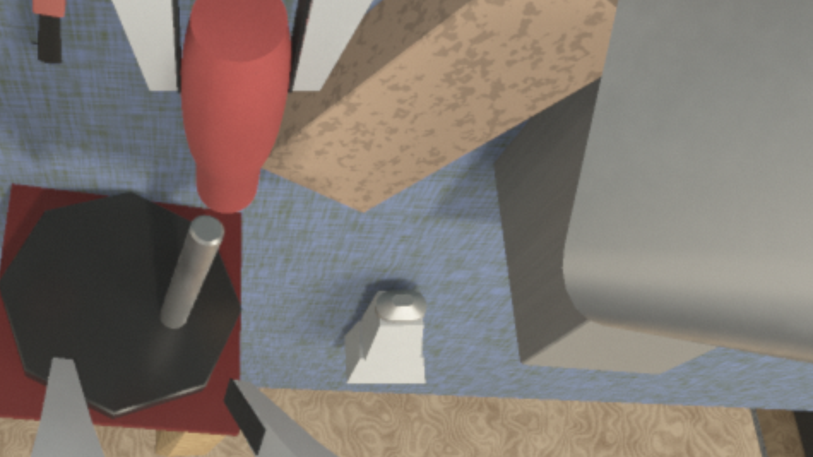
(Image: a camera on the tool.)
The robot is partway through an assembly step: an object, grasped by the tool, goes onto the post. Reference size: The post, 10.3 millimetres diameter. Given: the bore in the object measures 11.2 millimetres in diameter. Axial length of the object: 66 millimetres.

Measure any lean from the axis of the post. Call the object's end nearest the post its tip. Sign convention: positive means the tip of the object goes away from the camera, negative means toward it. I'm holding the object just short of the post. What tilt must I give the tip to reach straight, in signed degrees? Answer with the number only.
-10
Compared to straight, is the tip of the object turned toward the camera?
No
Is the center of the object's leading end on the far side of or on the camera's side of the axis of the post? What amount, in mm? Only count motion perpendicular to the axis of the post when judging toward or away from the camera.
camera's side, 2.1 mm
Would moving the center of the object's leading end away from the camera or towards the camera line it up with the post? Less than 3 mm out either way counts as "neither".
neither
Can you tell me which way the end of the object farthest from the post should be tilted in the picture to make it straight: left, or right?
Right
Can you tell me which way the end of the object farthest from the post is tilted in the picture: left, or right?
Left
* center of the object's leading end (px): [226, 185]
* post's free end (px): [207, 228]
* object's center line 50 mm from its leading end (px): [235, 73]
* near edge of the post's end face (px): [203, 240]
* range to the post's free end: 22.3 cm
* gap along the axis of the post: 27.3 mm
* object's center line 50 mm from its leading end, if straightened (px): [280, 50]
